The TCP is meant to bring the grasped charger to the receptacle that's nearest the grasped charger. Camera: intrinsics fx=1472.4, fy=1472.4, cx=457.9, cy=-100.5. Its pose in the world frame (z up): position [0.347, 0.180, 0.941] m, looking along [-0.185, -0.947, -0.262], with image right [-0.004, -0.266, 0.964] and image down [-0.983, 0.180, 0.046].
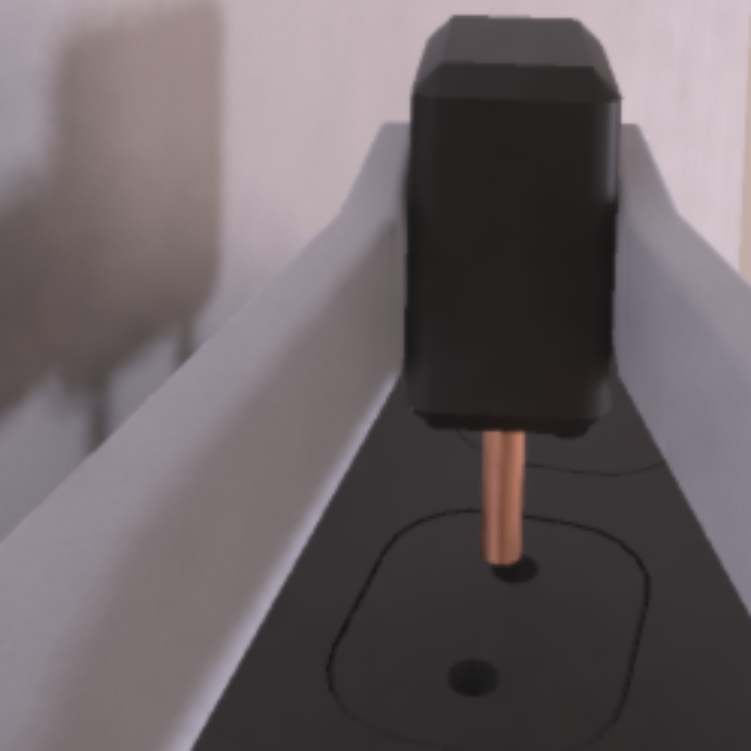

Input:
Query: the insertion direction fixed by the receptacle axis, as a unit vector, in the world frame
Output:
[-1.00, 0.00, 0.00]
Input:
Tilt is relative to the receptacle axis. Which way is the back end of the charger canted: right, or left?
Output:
It's canted right.
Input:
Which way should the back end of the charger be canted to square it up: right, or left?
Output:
It should be canted left.
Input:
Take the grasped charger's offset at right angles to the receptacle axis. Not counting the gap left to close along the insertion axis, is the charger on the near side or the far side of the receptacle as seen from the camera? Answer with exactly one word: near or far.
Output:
far
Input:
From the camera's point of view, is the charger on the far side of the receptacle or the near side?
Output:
The far side
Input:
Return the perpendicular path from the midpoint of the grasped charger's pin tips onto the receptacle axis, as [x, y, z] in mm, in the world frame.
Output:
[0.0, 2.6, 0.0]
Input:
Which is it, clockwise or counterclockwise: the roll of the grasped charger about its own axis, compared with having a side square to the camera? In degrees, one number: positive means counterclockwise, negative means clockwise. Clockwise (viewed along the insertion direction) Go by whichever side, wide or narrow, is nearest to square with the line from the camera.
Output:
0.6
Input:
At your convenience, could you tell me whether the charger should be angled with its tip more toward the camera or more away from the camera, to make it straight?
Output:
Away
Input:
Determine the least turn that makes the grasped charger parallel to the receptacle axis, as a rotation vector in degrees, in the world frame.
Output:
[0, 0, 7]
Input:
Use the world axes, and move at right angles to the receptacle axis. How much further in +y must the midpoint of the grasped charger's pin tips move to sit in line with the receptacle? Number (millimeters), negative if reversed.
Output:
2.6
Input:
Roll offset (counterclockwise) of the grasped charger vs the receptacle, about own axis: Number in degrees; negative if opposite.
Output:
13.4
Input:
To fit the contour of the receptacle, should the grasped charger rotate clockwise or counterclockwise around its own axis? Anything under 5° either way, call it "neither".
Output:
clockwise
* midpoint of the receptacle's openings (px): [494, 619]
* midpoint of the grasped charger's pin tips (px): [500, 513]
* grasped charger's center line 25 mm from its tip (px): [507, 296]
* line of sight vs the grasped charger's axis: 63.2°
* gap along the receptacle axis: 11.5 mm
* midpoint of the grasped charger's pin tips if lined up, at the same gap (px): [495, 527]
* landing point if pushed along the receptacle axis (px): [500, 605]
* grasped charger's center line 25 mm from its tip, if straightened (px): [500, 306]
